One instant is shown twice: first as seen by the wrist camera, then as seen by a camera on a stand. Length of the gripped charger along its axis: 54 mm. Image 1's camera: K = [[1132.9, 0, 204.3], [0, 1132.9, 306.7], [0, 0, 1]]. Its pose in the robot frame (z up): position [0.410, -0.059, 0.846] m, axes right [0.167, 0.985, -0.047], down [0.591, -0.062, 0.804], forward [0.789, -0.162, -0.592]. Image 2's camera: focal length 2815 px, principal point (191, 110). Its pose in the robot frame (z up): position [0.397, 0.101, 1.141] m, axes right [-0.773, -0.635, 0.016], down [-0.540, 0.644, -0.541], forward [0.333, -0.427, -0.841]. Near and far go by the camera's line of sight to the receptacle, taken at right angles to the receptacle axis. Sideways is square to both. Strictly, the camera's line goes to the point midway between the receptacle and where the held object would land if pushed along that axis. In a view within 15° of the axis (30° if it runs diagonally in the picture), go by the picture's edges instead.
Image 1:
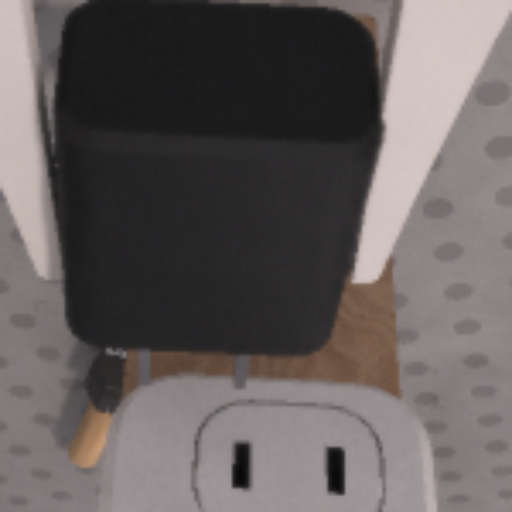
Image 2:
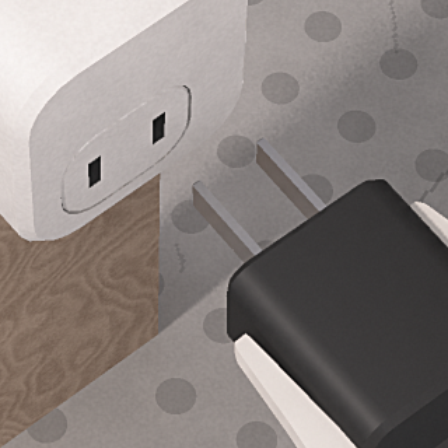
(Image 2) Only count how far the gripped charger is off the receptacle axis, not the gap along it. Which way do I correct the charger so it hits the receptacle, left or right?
left
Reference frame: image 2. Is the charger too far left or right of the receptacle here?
right
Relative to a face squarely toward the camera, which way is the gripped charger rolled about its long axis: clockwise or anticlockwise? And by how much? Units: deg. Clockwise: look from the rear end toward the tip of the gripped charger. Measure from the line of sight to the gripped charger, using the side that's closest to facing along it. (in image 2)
Clockwise, 20 deg
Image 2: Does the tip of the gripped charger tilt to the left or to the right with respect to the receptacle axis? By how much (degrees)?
Right, 2 deg
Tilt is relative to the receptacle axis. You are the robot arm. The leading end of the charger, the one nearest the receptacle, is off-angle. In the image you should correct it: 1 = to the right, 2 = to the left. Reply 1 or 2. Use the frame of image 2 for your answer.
2
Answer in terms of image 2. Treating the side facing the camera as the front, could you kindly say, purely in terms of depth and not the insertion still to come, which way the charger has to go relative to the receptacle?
Toward the front
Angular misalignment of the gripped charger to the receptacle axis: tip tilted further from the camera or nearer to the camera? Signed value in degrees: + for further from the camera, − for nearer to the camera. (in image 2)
1
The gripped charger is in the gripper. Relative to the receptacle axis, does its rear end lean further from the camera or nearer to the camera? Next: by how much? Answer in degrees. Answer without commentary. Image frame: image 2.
Nearer, 1 deg
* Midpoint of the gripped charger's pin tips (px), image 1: (191, 368)
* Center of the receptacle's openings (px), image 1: (288, 467)
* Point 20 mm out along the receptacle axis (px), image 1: (302, 388)
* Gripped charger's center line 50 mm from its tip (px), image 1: (218, 94)
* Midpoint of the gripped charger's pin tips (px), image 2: (227, 170)
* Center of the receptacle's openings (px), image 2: (126, 150)
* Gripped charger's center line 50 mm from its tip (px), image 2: (431, 396)
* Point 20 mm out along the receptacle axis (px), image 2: (209, 237)
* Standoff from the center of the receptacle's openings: 8 mm
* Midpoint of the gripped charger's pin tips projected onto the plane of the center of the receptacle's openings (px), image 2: (194, 136)
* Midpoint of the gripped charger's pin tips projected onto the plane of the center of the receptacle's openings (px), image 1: (190, 400)
